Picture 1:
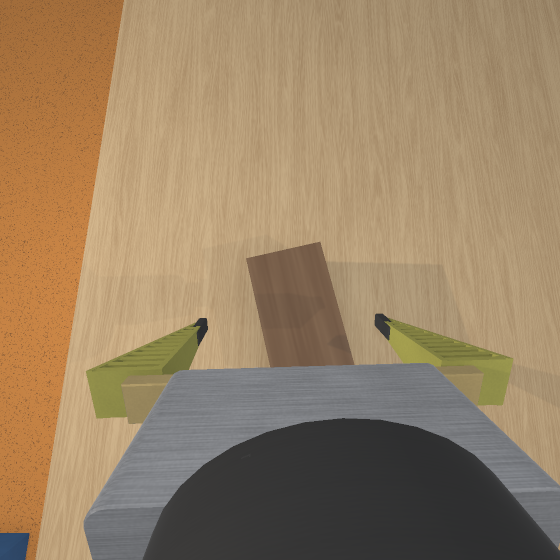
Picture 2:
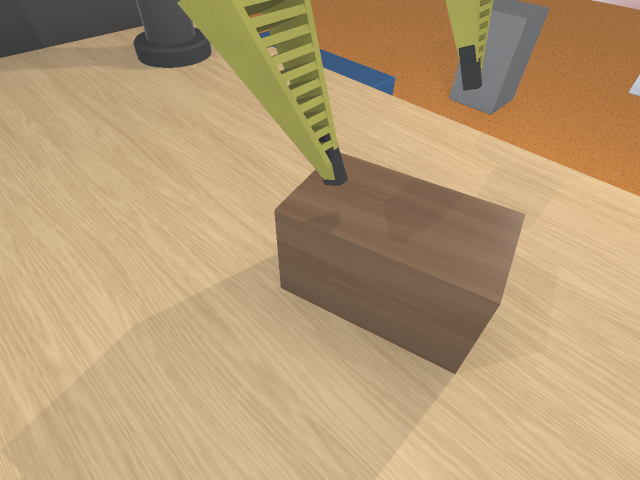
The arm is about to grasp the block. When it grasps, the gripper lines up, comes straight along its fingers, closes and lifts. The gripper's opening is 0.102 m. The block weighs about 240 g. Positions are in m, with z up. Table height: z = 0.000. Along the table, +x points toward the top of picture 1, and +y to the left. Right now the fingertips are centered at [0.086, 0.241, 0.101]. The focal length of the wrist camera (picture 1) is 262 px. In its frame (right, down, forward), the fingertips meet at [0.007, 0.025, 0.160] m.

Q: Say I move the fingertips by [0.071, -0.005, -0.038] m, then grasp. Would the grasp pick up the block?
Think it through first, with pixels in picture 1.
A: Open fingertips: [230, 234] and [357, 231]
Their height above the table: 0.063 m
Way in: clear.
Between the pads: nothing. They close 0.005 m to the side of it.
Answer: No
